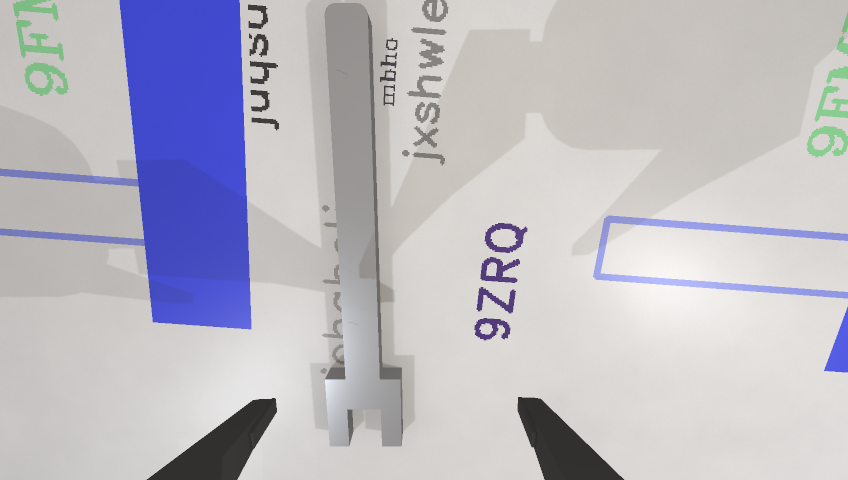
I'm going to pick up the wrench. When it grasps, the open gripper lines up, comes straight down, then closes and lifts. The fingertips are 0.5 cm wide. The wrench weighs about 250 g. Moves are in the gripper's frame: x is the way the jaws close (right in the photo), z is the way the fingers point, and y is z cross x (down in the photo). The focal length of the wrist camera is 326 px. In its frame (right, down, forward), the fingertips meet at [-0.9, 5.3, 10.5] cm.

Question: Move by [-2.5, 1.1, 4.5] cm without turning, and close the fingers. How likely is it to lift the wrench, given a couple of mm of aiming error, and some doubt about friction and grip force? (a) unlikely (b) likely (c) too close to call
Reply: b
